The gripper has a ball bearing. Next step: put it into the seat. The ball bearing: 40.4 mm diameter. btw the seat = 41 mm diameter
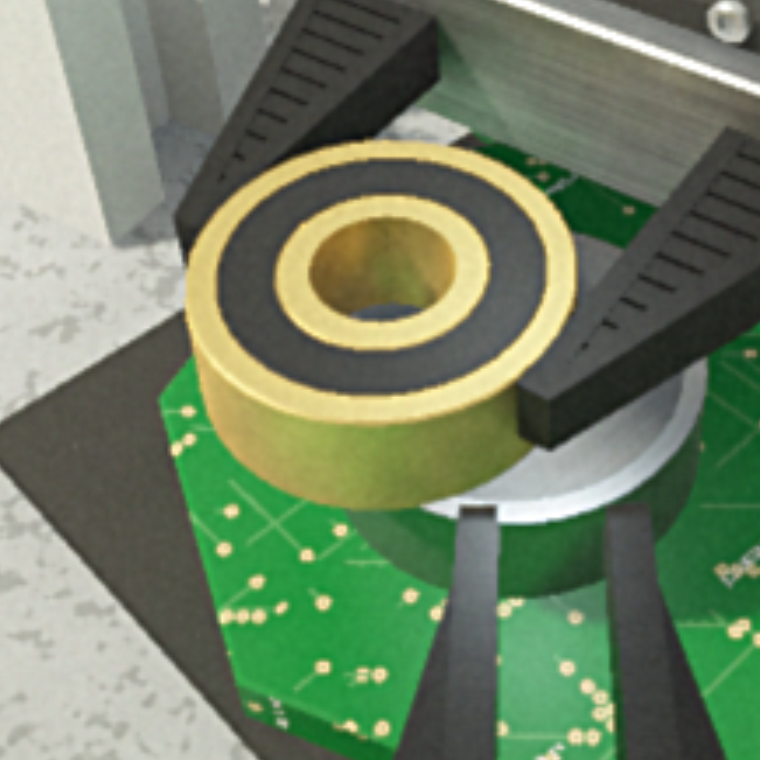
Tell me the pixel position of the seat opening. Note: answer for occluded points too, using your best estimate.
[512, 360]
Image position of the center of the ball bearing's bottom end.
[389, 355]
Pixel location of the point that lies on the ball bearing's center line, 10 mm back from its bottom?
[384, 292]
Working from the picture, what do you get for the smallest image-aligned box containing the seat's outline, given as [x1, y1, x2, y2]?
[339, 240, 684, 501]
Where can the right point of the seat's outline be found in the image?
[682, 346]
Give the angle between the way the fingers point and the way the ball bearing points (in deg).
90°
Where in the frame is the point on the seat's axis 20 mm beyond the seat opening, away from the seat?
[507, 239]
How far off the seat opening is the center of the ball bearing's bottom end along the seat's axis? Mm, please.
12 mm
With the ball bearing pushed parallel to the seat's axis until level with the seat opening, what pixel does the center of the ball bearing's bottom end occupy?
[397, 424]
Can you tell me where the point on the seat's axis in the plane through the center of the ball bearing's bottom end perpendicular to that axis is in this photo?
[509, 291]
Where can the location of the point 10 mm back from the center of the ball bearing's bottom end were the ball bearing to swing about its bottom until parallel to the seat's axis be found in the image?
[382, 291]
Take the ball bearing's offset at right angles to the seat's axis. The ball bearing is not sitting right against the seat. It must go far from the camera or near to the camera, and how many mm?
Far from the camera, by 8 mm.
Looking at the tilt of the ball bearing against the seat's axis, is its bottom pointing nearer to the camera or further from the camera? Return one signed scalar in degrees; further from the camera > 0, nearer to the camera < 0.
1
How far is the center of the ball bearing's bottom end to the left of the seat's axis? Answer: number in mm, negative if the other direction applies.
14
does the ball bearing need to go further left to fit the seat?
no
